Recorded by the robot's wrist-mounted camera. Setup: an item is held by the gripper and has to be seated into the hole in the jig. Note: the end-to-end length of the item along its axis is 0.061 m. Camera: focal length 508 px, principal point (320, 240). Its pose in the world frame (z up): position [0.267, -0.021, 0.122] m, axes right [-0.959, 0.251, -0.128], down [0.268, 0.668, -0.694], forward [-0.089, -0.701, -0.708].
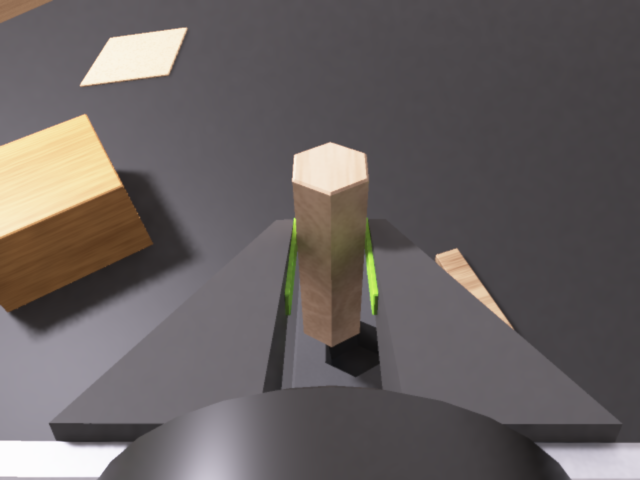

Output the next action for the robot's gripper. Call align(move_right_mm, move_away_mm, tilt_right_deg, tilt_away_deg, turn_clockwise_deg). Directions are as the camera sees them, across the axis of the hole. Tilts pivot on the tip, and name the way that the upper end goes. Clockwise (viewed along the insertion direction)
align(6.2, -1.1, -6, 1, 1)

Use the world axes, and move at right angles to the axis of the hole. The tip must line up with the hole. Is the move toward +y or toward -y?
+y

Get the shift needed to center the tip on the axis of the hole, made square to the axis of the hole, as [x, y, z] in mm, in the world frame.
[-5.9, 2.0, 0.0]

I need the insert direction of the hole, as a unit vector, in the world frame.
[0.00, 0.00, -1.00]

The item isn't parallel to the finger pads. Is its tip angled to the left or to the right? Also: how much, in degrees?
0°
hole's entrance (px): (355, 346)
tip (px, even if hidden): (331, 321)
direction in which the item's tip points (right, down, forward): [0.02, 0.70, 0.72]

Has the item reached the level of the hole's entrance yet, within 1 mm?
no
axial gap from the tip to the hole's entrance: 15.0 mm
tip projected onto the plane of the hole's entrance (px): (336, 346)
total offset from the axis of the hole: 6.3 mm
